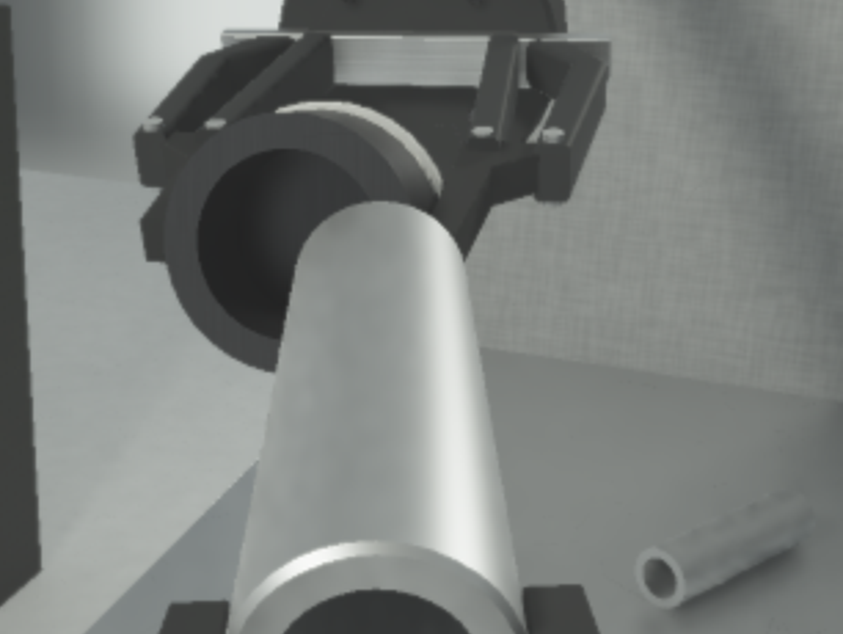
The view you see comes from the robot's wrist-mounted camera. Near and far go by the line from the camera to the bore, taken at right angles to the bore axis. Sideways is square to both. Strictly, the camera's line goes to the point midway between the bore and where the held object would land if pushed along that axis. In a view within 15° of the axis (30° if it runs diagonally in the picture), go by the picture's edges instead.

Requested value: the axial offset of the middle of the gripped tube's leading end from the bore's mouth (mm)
5.8 mm
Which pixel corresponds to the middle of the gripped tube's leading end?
(380, 284)
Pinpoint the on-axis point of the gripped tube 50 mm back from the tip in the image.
(379, 399)
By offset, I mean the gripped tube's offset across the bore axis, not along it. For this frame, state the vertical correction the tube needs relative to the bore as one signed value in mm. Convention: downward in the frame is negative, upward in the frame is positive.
+14.1 mm
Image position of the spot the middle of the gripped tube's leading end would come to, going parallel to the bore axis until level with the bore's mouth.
(387, 279)
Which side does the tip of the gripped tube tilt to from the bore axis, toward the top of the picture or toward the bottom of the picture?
up
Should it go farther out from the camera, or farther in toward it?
Farther out from the camera, 14.3 mm.
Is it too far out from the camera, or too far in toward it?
Too far in toward the camera, 14.3 mm.
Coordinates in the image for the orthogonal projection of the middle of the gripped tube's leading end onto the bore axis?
(279, 249)
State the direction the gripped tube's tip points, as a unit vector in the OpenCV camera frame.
[-0.01, -0.39, 0.92]
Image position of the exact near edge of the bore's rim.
(371, 202)
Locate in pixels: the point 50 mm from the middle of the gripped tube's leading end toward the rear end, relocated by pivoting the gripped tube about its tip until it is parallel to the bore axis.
(305, 333)
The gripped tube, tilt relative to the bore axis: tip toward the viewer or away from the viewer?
away
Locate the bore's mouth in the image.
(288, 246)
